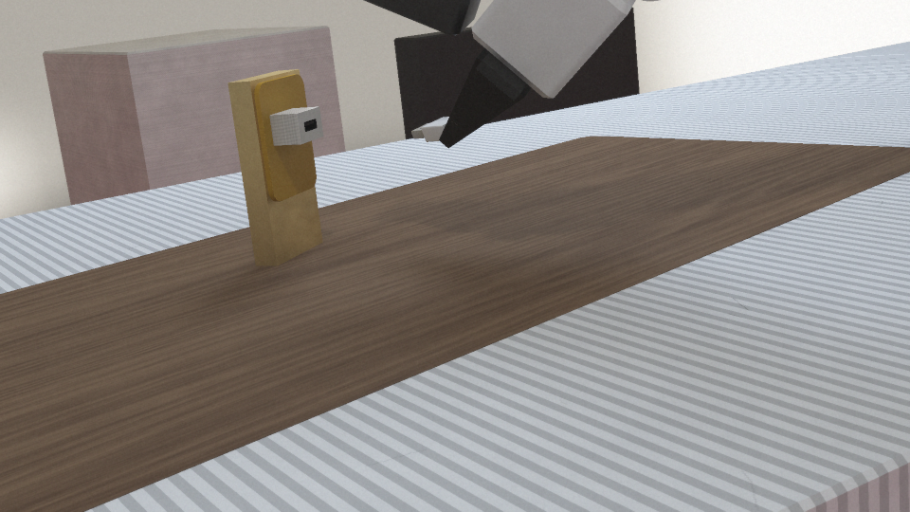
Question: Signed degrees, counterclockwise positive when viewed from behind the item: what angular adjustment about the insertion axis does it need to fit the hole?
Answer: -10.0
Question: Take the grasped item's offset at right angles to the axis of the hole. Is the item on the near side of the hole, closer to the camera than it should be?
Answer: No
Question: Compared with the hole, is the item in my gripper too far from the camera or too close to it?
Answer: It's too far from the camera.
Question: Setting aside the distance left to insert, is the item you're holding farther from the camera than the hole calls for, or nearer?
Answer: Farther
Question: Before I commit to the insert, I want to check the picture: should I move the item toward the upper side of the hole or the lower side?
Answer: Move it toward the upper side in the picture.
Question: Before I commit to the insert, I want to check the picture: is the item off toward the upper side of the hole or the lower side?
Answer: It's off toward the lower side in the picture.
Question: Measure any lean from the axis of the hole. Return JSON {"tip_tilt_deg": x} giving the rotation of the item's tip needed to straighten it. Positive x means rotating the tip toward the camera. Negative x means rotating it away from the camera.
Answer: {"tip_tilt_deg": 29.5}
